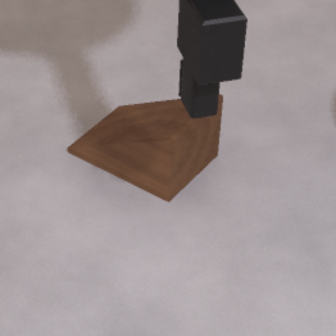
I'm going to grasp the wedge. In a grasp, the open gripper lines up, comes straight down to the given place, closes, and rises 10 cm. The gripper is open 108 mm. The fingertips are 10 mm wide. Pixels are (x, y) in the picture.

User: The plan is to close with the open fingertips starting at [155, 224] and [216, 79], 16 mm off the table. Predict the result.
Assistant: It's held firmly, and lifts cleanly.
